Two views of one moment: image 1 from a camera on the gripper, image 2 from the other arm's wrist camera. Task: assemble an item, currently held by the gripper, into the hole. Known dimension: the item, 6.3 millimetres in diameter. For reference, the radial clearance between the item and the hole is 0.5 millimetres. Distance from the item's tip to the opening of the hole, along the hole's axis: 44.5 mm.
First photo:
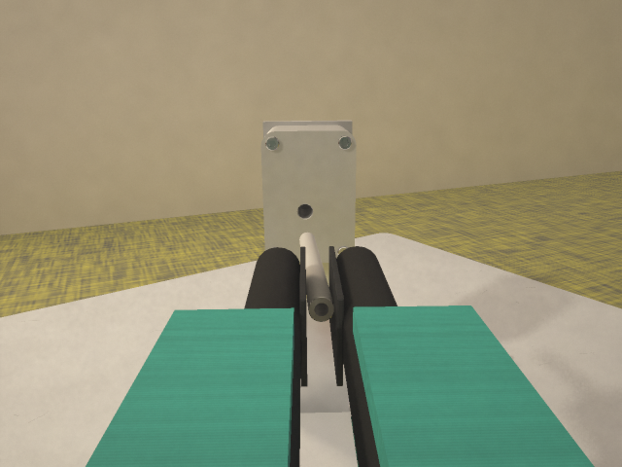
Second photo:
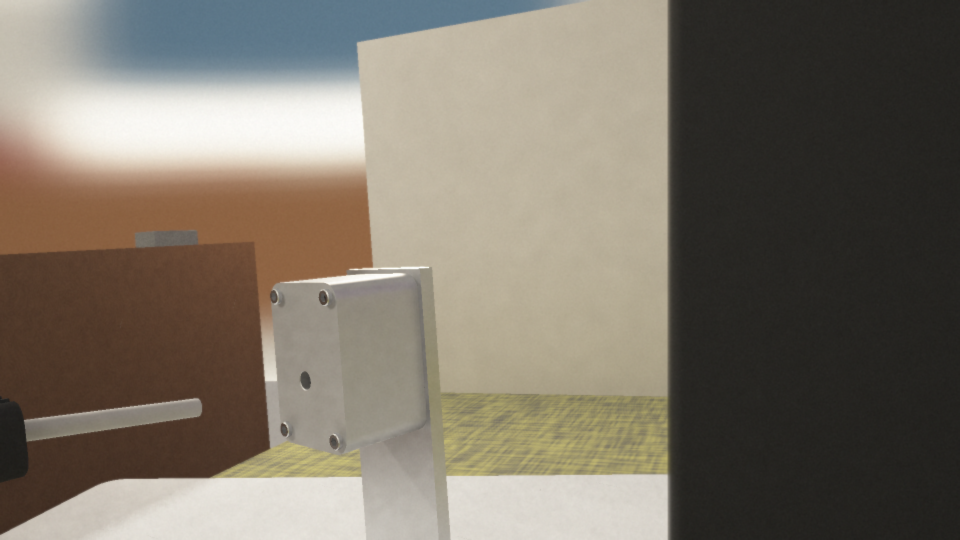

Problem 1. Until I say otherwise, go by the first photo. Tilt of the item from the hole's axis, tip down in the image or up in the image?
Down
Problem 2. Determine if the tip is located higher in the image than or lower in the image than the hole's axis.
Lower
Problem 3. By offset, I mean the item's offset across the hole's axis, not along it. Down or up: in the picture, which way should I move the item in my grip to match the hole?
up
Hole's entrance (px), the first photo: (305, 211)
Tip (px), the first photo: (307, 239)
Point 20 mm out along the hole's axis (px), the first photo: (305, 222)
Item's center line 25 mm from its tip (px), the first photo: (310, 254)
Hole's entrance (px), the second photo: (305, 380)
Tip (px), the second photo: (197, 407)
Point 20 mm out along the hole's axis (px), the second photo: (259, 390)
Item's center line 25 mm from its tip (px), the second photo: (124, 417)
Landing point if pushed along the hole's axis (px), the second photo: (306, 382)
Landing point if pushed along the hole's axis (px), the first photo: (306, 213)
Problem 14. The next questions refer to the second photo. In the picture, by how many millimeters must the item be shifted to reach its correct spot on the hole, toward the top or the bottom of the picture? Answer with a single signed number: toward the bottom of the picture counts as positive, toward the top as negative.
-1 mm
